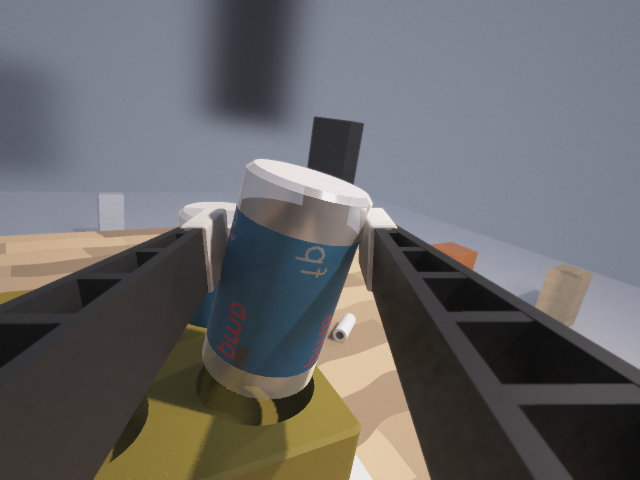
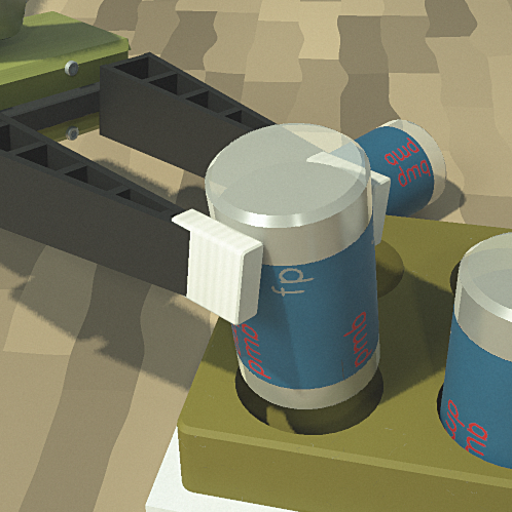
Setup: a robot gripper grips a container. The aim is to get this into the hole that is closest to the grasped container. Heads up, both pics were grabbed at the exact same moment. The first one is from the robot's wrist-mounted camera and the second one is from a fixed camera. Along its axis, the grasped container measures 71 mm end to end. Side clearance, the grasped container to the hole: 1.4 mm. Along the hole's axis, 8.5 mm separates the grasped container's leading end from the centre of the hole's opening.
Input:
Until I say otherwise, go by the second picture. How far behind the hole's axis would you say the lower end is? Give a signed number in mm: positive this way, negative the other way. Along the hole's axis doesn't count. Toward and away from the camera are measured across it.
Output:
0.6
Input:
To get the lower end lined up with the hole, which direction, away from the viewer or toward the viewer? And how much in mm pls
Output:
0.6 mm toward
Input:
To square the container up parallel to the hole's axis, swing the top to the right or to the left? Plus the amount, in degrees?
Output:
5.5 deg right
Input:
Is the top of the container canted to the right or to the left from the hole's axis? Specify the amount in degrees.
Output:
5.5 deg left
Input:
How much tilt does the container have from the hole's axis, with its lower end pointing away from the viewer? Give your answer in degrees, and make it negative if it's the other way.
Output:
6.8
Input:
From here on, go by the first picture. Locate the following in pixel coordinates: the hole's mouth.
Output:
[257, 379]
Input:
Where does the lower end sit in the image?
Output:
[257, 361]
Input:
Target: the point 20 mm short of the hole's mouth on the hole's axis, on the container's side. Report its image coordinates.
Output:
[262, 334]
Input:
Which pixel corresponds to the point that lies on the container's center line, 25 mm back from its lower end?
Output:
[275, 303]
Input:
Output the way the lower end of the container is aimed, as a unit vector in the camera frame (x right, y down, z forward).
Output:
[-0.29, 0.91, 0.29]
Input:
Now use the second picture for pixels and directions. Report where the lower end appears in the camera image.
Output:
[309, 358]
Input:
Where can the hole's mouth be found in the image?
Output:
[308, 380]
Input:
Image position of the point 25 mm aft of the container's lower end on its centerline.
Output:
[301, 298]
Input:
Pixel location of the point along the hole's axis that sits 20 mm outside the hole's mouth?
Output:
[310, 329]
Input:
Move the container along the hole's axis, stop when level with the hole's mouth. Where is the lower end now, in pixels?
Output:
[308, 379]
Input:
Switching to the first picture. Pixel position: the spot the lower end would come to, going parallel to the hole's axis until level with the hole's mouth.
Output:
[255, 380]
